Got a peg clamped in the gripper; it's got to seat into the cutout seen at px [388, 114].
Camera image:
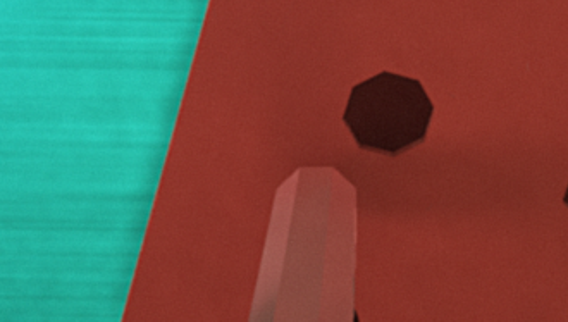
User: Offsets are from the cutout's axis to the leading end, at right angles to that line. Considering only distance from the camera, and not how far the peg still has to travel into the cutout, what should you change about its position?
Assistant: Move it closer to the camera
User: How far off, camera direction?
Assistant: 11.4 mm too far from the camera.
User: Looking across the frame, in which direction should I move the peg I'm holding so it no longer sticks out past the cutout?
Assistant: To the right.
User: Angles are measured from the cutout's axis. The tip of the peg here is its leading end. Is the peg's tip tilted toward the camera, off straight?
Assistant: No.
